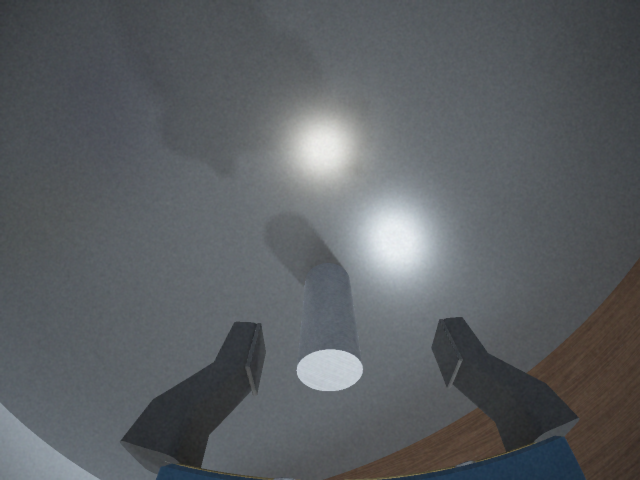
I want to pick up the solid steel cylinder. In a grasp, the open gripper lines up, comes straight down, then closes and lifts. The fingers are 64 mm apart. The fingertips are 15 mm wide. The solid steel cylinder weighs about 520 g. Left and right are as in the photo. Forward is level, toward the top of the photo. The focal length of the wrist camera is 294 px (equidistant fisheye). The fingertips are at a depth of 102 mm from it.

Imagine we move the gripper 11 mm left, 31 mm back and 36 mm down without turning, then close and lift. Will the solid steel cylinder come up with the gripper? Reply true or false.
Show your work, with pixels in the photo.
Open fingertips: (261, 335) and (382, 334)
Their height above the table: 64 mm
Way in: clear.
The fingers overlap it by 19 mm from their tips.
Width at the pads: 32 mm
Once gripped, the pads press on it head-on.
Weight: about 520 g
Center of mass: (328, 319), 7 mm horizontally from the middle of where it's gripped
The pads can hold that.
Answer: true
